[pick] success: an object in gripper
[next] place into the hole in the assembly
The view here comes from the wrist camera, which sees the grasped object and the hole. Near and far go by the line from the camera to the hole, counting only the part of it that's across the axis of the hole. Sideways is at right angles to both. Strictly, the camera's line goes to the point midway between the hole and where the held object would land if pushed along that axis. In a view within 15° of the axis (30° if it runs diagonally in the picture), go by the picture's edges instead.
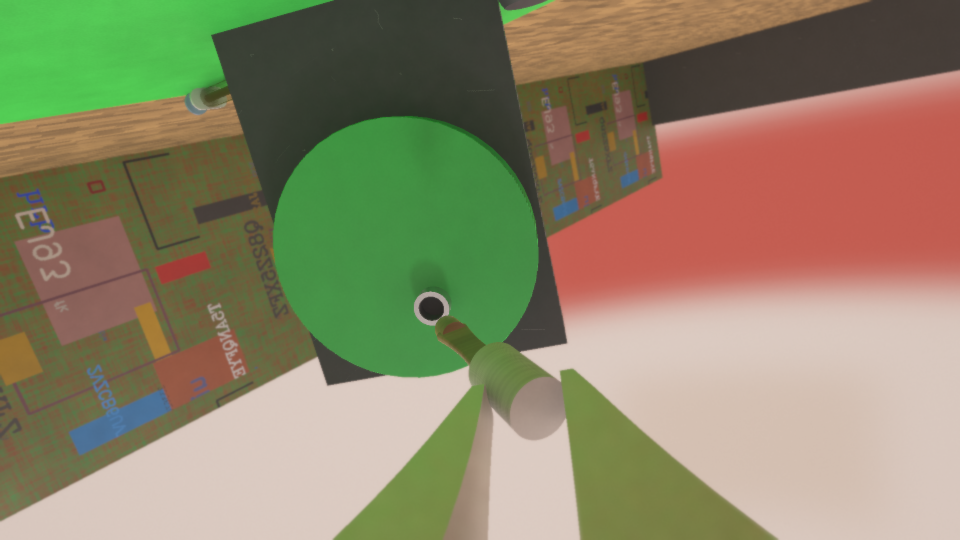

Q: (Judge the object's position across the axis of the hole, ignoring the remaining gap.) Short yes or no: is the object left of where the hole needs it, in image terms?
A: No
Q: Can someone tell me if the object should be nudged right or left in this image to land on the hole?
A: It should be nudged left.
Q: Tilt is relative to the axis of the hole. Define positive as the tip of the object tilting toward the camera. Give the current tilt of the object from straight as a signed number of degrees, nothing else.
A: -15
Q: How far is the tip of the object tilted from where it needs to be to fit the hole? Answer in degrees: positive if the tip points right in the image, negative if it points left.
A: -23°
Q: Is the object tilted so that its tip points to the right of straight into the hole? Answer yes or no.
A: no
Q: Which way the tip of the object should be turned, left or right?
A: It should be turned to the right.
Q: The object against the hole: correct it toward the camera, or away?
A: away
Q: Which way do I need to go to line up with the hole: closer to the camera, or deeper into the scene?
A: Deeper into the scene.
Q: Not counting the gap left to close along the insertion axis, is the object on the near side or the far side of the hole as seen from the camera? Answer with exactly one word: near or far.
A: near
